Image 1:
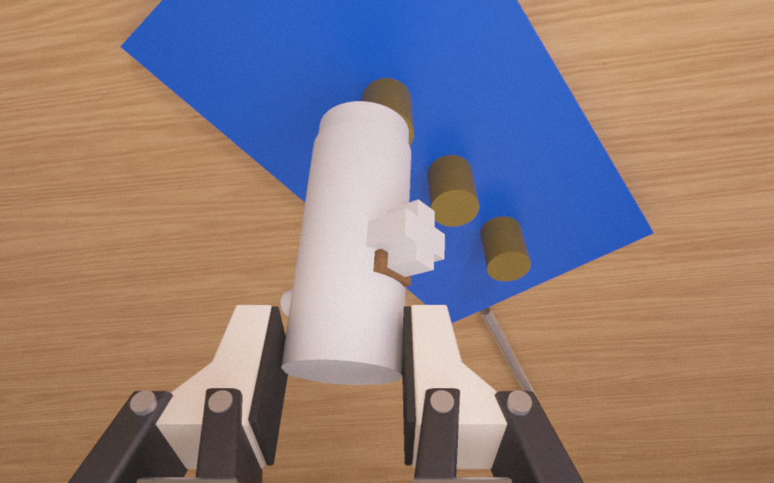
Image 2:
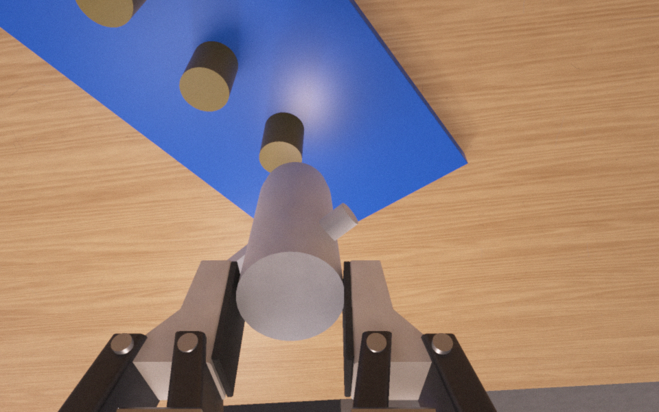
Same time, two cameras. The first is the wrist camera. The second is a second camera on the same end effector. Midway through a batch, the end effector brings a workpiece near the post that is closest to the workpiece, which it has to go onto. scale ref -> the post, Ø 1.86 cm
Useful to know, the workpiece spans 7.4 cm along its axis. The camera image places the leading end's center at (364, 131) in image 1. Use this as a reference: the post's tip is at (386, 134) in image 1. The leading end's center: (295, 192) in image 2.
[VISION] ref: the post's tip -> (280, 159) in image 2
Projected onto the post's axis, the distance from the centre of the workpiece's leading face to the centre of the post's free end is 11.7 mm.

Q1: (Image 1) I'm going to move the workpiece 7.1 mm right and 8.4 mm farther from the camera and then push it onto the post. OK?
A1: No. Swing the workpiece's back end 2 deg right and 20 deg closer to the camera, pivoting on its leading end. Then make that move, and push it straight on.
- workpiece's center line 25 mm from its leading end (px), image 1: (357, 200)
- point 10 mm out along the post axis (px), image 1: (386, 151)
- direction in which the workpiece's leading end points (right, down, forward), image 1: [0.05, -0.90, 0.44]
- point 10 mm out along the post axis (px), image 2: (278, 174)
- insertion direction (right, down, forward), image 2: [0.00, -0.70, 0.72]
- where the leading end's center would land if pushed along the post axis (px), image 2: (297, 174)
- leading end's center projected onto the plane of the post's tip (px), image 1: (365, 111)
